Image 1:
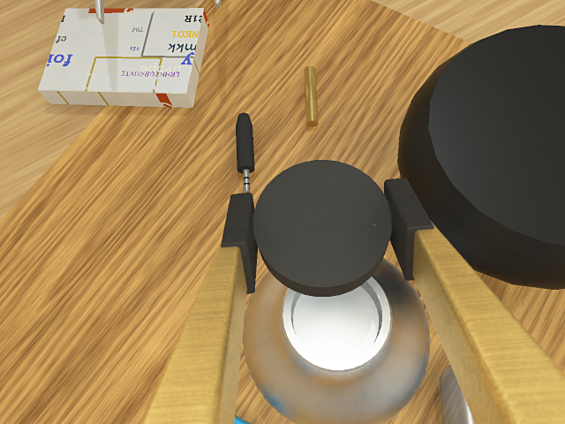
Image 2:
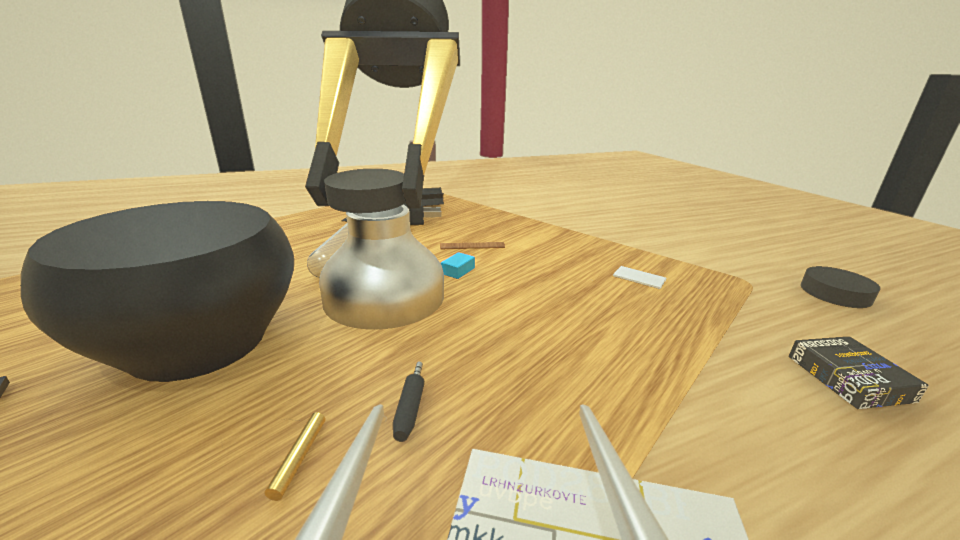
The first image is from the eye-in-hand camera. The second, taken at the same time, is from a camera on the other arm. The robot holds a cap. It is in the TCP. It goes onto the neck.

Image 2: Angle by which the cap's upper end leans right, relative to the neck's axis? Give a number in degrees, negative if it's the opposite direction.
-1

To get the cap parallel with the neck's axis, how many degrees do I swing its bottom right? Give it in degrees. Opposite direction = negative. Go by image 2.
-1

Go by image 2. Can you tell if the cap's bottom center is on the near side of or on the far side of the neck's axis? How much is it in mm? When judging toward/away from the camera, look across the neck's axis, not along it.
Near side, 25 mm

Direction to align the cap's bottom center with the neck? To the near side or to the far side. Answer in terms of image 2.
Far side

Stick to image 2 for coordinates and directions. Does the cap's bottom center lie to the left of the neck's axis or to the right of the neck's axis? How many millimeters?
Left, 5 mm

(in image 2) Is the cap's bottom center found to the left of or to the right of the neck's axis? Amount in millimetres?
Left, 5 mm

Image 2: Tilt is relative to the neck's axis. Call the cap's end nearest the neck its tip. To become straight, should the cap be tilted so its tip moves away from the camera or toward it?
It should be tilted so its tip moves toward the camera.

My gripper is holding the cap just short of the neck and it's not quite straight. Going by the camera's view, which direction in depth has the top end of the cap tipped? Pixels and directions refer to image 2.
Toward the camera
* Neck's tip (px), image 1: [336, 313]
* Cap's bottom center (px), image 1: [321, 234]
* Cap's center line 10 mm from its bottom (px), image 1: [321, 222]
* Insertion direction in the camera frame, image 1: [0.10, 0.37, 0.92]
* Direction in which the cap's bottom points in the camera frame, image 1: [0.09, 0.40, 0.91]
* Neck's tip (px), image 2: [378, 209]
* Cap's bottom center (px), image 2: [368, 200]
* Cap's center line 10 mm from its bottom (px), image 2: [366, 182]
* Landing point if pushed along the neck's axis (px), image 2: [370, 222]
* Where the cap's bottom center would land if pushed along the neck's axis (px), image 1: [322, 246]
